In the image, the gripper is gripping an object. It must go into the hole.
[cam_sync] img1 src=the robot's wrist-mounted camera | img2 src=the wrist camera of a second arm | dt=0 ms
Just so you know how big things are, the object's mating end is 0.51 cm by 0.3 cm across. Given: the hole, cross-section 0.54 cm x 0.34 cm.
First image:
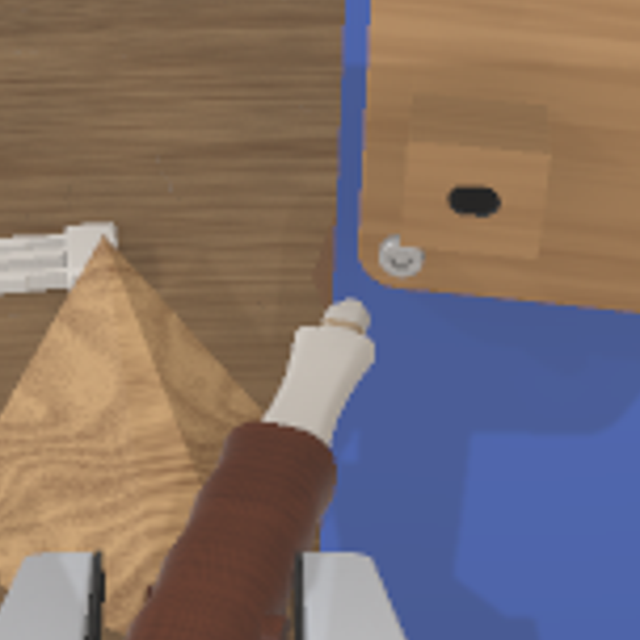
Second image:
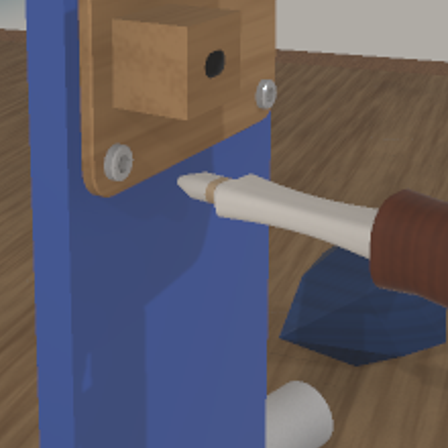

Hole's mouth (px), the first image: (474, 201)
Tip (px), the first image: (354, 304)
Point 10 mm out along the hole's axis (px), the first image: (473, 246)
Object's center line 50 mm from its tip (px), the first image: (224, 589)
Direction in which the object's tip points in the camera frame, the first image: [0.29, -0.64, 0.71]
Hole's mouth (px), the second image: (215, 63)
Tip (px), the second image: (182, 180)
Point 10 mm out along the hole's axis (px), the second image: (277, 72)
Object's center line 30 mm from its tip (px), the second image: (379, 233)
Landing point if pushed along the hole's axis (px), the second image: (170, 177)
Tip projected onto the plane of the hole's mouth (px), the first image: (355, 295)

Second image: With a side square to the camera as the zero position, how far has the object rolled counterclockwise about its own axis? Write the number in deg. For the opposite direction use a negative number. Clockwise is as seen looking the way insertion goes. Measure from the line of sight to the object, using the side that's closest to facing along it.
+24

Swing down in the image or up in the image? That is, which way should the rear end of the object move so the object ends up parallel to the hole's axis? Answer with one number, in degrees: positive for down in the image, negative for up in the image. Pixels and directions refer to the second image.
-2

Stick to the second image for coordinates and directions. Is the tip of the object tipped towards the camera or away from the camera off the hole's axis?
Away

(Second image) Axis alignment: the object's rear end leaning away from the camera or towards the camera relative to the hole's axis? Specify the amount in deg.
Towards, 8 degrees

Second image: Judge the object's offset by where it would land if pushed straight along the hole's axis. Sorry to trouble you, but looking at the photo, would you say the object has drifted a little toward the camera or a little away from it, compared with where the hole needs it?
toward

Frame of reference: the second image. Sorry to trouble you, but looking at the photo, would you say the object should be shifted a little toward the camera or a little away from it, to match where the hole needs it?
away

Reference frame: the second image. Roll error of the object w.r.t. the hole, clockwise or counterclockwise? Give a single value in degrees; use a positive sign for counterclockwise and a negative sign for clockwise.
0
